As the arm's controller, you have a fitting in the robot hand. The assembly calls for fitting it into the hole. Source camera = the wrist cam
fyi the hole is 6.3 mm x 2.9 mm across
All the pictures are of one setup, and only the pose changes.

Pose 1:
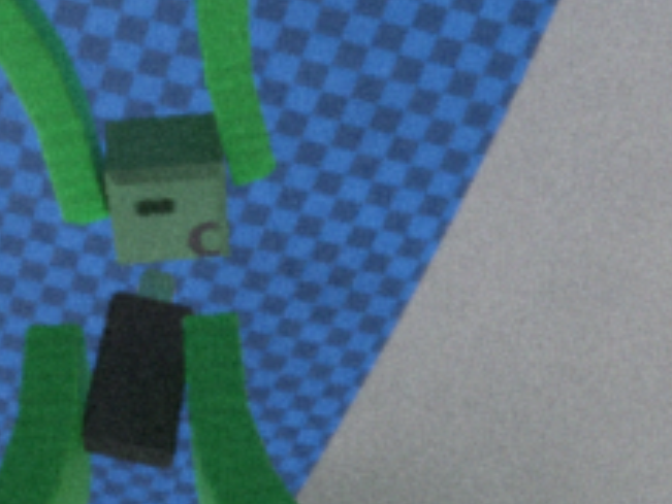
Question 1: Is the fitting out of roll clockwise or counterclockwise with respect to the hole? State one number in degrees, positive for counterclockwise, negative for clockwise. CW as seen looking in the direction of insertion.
-16
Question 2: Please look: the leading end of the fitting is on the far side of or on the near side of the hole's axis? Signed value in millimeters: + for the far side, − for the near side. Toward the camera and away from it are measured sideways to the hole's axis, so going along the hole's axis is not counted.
3.5
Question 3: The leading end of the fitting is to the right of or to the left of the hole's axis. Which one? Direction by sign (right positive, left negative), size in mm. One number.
0.2
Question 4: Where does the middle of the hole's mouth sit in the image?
(155, 207)
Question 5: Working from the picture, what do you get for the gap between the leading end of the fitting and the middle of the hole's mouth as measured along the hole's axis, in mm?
11.9 mm

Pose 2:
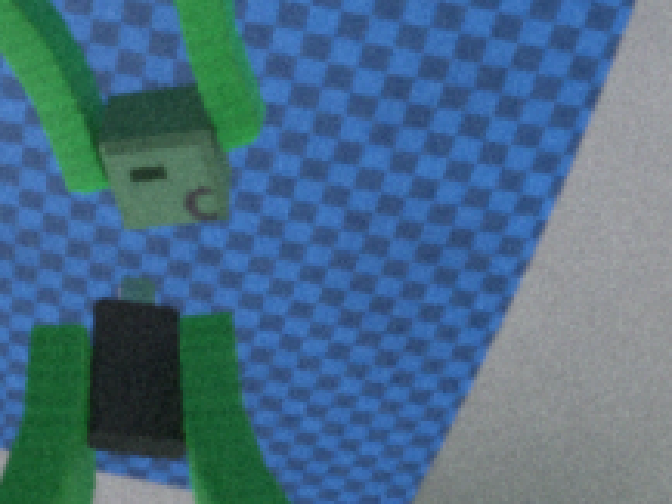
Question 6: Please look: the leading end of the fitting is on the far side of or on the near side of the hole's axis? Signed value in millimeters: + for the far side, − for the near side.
1.9
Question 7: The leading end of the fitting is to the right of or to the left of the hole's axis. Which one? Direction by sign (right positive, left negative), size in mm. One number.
0.6
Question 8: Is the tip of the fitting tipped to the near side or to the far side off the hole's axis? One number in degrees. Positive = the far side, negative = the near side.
7
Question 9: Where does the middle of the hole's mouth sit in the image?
(148, 174)
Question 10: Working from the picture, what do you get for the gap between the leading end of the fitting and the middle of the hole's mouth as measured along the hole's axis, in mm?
23.8 mm

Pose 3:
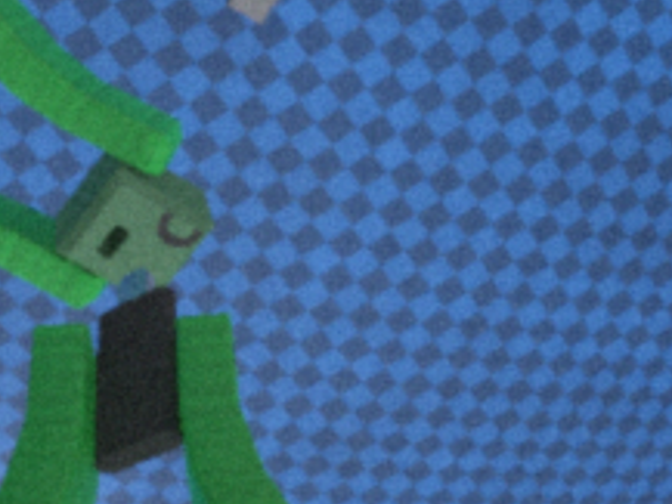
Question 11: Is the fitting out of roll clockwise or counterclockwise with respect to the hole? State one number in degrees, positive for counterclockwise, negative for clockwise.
-20
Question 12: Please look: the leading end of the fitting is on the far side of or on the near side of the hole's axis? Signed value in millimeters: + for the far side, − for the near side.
-3.4
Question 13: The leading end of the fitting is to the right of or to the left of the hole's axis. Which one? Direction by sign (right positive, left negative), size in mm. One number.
3.1
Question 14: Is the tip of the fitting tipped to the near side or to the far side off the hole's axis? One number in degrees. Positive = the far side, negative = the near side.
-14
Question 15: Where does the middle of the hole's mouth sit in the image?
(112, 242)
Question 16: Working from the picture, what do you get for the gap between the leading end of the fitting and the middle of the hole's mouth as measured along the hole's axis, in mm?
18.2 mm

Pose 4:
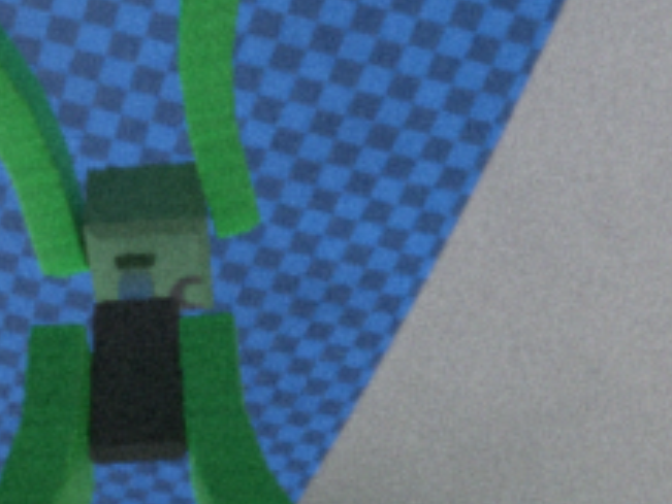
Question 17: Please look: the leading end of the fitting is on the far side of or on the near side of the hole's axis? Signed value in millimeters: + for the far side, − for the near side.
0.0
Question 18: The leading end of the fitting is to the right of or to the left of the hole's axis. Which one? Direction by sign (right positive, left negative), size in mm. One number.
0.0
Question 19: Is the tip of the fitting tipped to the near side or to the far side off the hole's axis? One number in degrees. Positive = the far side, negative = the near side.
0
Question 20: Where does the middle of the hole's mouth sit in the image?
(135, 261)
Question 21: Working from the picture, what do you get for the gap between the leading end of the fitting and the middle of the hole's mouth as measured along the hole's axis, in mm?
2.8 mm

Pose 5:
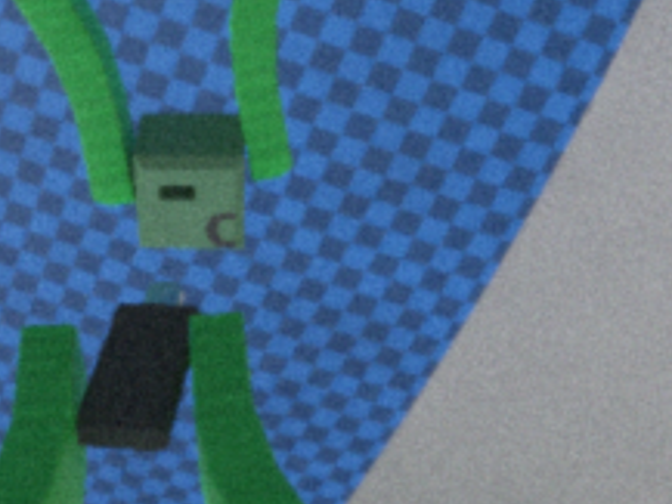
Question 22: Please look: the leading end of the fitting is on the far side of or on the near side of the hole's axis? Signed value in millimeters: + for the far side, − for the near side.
0.3
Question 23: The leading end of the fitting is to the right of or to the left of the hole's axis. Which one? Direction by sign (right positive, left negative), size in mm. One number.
0.0
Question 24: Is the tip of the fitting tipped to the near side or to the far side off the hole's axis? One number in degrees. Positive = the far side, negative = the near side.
4
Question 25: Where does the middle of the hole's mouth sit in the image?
(177, 193)
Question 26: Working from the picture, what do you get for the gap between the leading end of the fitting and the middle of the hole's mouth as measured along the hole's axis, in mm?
24.6 mm

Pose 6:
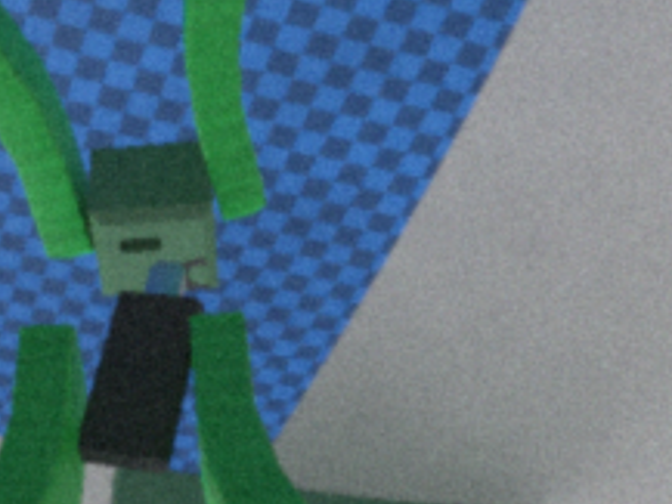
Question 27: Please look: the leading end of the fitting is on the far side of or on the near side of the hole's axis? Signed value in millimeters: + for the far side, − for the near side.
-0.6
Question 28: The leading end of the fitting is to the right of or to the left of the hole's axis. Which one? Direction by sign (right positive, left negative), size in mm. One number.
4.3
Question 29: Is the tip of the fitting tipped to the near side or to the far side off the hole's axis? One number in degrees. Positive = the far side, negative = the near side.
-2
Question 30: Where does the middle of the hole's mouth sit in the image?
(141, 245)
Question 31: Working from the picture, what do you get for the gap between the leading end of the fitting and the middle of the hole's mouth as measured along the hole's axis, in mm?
4.6 mm

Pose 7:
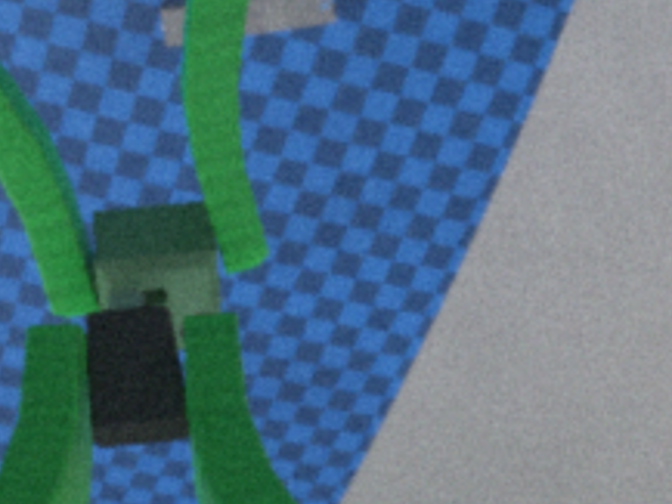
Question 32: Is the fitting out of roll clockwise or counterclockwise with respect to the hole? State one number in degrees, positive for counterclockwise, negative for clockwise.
-1
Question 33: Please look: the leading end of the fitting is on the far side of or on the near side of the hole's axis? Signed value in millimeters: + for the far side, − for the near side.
-1.5
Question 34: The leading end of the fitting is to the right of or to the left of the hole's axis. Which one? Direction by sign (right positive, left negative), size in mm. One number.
-3.3
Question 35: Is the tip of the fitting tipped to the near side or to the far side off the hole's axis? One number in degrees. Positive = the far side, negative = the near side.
6
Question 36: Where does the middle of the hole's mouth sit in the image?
(146, 297)
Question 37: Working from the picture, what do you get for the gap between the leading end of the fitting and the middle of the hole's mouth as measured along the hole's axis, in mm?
0.3 mm

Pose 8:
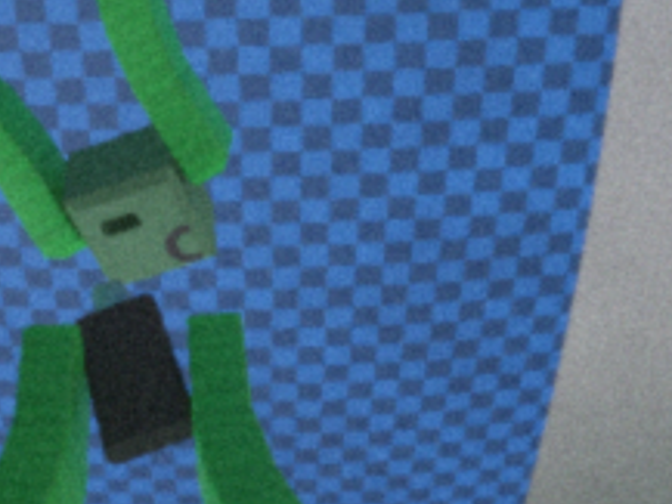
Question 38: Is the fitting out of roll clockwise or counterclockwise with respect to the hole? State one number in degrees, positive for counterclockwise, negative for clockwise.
-5
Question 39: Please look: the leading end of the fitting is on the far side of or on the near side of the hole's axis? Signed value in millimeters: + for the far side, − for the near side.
2.9
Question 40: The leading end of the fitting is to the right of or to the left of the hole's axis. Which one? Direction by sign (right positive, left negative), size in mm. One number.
-1.7
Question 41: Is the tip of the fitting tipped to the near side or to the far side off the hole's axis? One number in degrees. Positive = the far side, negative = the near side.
4
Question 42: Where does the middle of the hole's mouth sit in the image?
(120, 224)
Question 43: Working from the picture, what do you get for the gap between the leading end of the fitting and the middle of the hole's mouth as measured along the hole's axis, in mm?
11.8 mm
